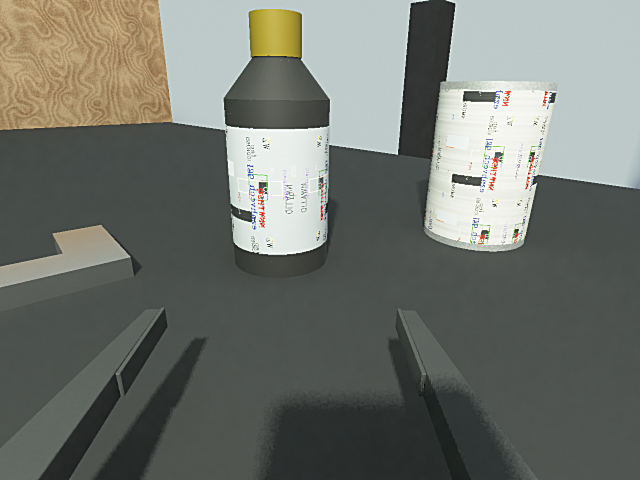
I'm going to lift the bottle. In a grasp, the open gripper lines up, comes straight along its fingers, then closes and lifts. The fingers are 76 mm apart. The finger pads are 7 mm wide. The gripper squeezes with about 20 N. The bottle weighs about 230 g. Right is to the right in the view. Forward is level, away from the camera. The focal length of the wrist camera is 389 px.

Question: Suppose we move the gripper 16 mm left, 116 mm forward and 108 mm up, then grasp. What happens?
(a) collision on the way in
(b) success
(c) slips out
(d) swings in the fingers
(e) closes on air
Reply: c
